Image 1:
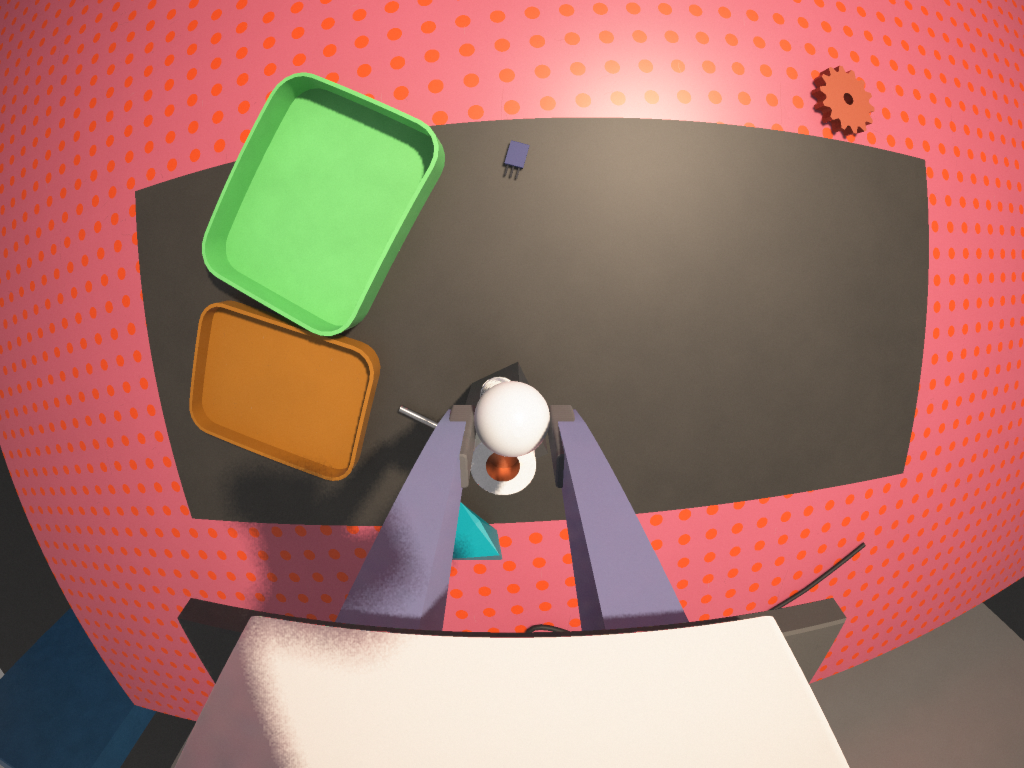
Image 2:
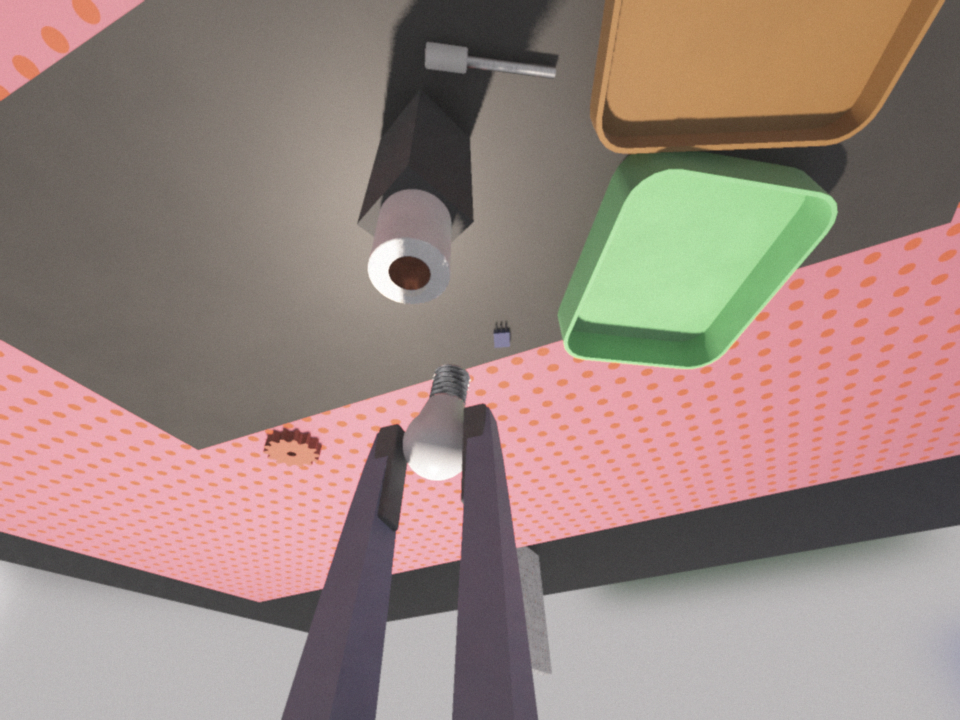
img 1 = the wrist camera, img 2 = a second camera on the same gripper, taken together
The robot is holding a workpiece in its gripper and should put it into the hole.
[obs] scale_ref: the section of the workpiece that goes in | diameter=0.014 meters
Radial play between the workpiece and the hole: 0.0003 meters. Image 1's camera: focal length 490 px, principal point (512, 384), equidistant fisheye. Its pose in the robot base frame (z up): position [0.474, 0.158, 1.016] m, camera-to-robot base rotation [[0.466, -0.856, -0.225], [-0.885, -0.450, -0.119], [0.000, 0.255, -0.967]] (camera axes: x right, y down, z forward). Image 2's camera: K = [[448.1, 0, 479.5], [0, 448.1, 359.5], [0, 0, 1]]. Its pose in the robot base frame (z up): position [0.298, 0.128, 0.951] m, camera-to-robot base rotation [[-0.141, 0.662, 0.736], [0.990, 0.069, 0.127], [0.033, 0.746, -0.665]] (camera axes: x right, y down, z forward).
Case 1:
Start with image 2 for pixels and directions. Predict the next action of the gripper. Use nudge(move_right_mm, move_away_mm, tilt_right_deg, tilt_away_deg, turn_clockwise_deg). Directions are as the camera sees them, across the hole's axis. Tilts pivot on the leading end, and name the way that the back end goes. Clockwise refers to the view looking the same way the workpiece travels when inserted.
nudge(-17.4, -32.4, 9, -5, 0)
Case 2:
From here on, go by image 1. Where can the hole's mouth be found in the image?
(502, 466)
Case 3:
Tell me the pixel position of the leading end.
(498, 394)
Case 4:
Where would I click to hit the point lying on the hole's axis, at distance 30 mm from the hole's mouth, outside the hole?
(501, 499)
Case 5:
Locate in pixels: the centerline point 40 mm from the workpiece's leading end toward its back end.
(518, 430)
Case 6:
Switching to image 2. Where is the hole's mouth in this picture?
(409, 273)
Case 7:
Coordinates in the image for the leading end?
(452, 374)
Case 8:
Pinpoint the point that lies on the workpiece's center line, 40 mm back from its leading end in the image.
(432, 473)
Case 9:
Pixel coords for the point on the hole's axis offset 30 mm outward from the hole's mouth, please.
(402, 335)
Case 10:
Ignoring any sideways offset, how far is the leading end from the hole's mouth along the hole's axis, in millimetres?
17 mm
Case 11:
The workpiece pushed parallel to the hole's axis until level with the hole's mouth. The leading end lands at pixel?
(453, 341)
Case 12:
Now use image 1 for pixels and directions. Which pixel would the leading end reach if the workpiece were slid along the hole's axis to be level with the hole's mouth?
(499, 382)
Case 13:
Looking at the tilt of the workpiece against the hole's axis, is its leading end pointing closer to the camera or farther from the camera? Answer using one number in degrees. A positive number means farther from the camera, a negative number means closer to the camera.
0.8
